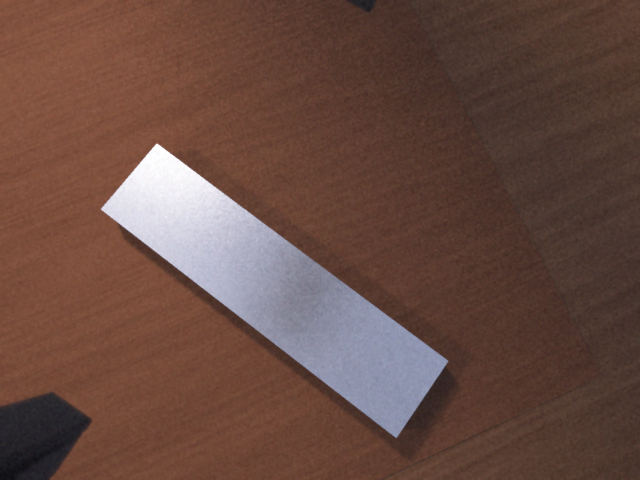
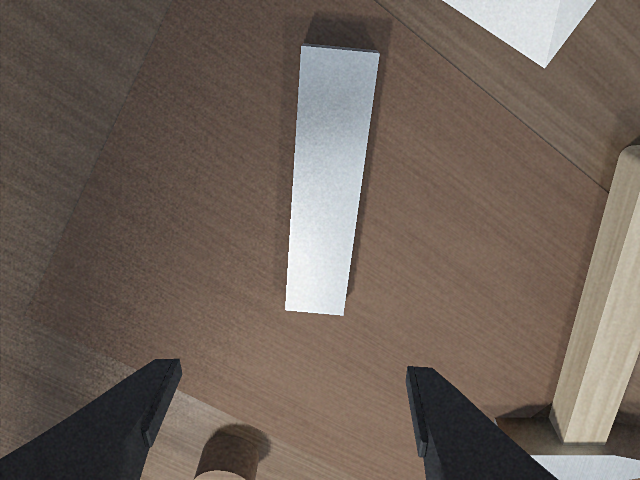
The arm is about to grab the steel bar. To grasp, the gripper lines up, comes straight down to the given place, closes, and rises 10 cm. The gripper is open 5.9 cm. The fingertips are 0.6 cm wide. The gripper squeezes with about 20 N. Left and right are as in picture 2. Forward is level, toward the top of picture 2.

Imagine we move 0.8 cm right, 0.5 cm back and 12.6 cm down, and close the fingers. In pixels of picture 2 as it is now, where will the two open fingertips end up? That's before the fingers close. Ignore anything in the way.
[273, 196] and [387, 198]

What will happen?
It's held firmly, and lifts cleanly.

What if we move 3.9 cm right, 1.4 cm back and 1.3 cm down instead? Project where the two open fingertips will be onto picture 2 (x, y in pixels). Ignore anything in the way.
[328, 372] and [526, 378]

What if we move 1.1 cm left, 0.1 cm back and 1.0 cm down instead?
[153, 341] and [360, 347]
